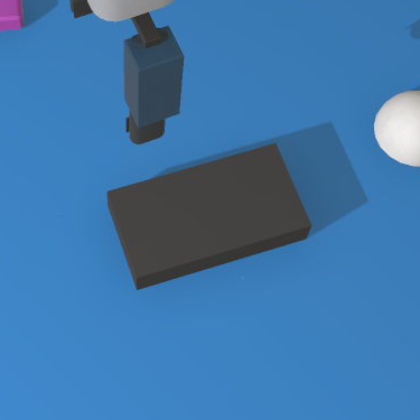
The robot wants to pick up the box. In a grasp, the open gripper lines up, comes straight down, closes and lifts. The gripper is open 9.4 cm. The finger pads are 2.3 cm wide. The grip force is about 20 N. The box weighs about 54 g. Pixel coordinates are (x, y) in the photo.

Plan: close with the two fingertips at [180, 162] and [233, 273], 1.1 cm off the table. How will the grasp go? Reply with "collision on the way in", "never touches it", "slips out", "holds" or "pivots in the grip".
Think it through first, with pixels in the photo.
Way in: clear.
The fingers overlap it by 1.2 cm from their tips.
Width at the pads: 7.0 cm
Once gripped, the pads press on it head-on.
Weight: about 54 g
Center of mass: [207, 215], 0.1 cm horizontally from the middle of where it's gripped
The pads can hold that.
Answer: holds
